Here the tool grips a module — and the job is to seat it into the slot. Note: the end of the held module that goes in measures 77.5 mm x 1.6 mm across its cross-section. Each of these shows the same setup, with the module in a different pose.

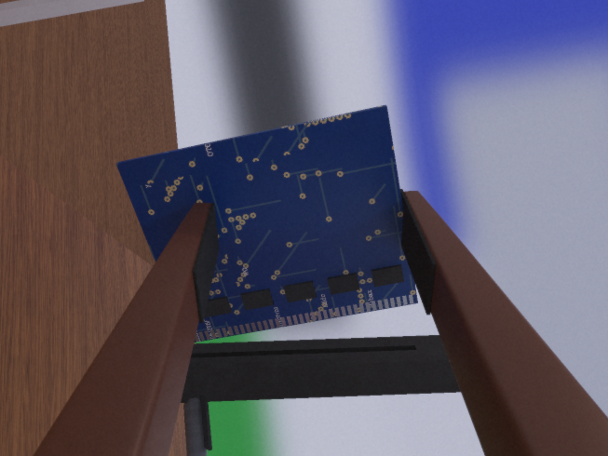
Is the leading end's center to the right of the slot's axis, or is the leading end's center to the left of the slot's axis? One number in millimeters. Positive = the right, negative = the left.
0
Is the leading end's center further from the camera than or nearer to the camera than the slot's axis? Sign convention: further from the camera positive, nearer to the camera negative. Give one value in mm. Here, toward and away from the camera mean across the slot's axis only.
0
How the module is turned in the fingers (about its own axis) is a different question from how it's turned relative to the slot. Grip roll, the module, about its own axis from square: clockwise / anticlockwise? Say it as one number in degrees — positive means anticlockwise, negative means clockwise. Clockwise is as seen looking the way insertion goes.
-2
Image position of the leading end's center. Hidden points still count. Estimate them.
[300, 322]
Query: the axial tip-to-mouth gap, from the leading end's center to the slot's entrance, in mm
12 mm

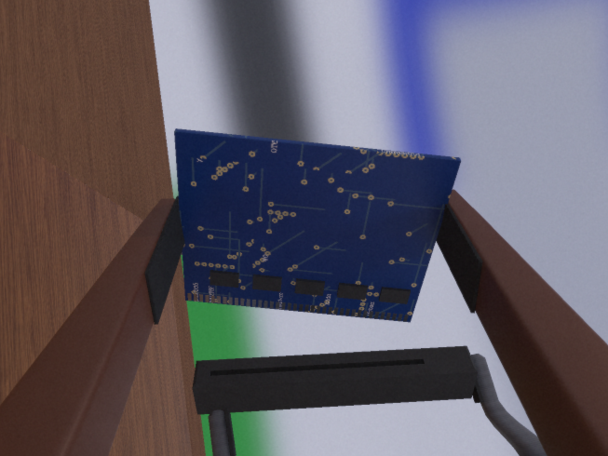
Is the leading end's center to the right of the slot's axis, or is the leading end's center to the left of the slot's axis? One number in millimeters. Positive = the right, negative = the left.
-6
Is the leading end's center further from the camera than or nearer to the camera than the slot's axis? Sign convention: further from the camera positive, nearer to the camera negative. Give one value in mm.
+4
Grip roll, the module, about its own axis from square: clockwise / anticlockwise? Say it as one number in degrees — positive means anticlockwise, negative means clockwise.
-5
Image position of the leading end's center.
[298, 310]
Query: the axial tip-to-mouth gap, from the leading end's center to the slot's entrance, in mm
25 mm

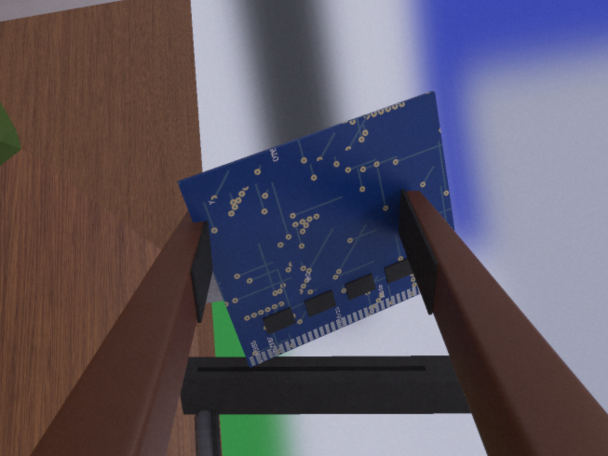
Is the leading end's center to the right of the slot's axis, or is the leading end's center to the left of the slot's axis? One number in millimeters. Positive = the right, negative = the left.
+16
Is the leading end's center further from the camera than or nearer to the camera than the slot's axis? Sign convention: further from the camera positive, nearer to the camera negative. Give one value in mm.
+4
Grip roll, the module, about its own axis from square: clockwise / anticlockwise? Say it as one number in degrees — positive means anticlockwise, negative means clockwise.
+17
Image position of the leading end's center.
[359, 319]
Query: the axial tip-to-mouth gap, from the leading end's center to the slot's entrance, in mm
19 mm

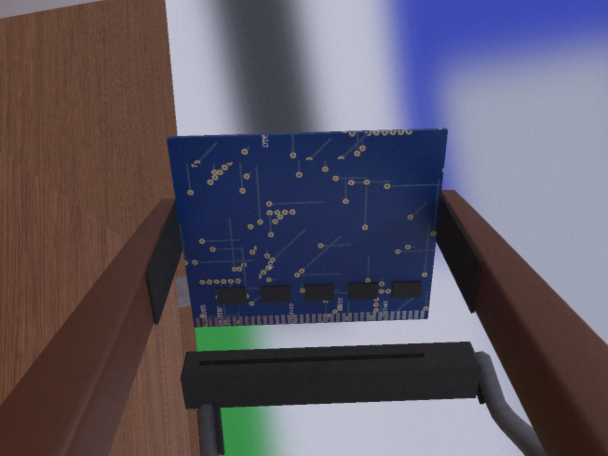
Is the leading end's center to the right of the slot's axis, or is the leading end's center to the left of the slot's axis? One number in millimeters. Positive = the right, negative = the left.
0
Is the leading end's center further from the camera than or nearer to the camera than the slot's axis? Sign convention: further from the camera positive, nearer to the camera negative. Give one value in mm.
0
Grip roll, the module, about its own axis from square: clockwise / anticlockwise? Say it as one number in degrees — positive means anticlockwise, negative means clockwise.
0
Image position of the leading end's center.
[311, 322]
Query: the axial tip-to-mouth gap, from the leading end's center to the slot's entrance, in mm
16 mm

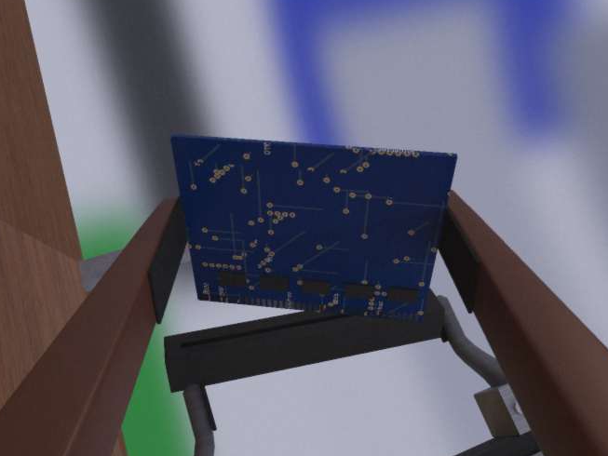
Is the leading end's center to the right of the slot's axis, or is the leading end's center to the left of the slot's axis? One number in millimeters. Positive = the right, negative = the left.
+6
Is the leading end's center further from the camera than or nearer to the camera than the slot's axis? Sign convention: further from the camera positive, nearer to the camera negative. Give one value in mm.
-2
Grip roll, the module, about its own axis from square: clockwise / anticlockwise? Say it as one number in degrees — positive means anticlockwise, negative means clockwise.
-9
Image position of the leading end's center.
[308, 309]
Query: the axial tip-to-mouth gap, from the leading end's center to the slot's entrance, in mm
9 mm

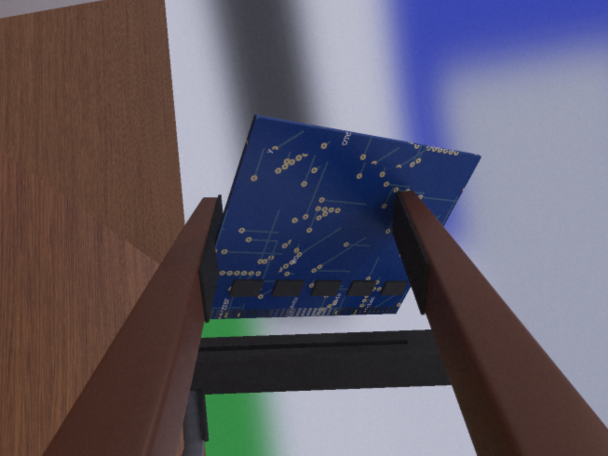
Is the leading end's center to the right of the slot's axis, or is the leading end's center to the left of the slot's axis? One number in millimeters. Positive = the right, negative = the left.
+3
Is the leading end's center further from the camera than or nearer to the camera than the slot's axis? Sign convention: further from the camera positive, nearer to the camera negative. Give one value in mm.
-2
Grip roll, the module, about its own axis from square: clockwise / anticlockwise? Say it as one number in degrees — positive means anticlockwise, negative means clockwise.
+22
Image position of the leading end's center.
[303, 315]
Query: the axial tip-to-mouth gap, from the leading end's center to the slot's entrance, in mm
15 mm

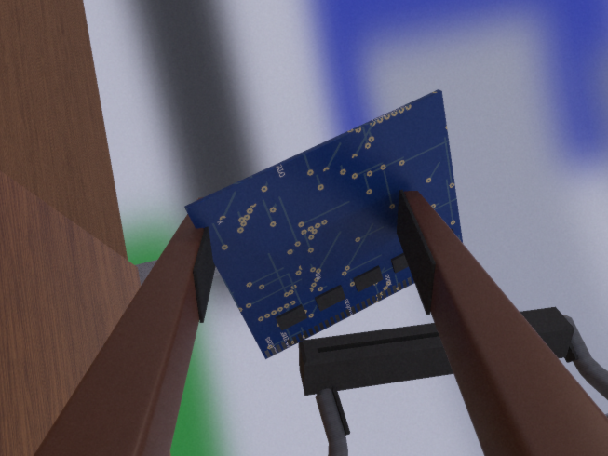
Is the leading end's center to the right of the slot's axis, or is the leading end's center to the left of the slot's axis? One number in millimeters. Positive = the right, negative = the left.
-20
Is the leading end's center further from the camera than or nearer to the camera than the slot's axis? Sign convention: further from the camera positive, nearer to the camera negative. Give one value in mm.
-8
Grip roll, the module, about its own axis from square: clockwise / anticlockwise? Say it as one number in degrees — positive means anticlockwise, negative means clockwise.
+20
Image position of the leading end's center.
[367, 305]
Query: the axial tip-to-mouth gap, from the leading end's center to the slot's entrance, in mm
18 mm

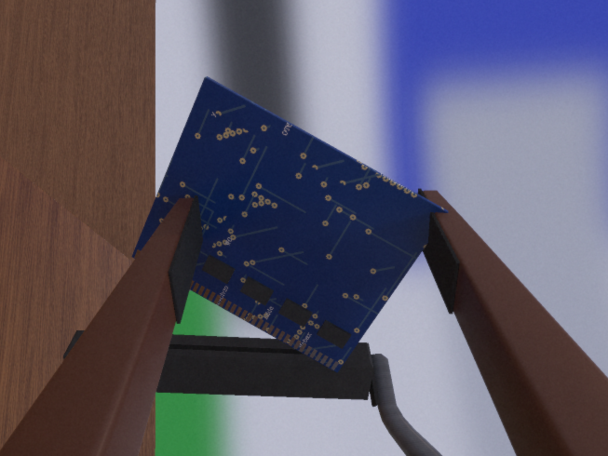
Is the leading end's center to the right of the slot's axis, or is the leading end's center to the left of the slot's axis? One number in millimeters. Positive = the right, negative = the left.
+10
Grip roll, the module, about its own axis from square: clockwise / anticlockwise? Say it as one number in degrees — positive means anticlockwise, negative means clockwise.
-15
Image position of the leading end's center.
[234, 313]
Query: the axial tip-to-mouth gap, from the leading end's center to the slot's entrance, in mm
14 mm
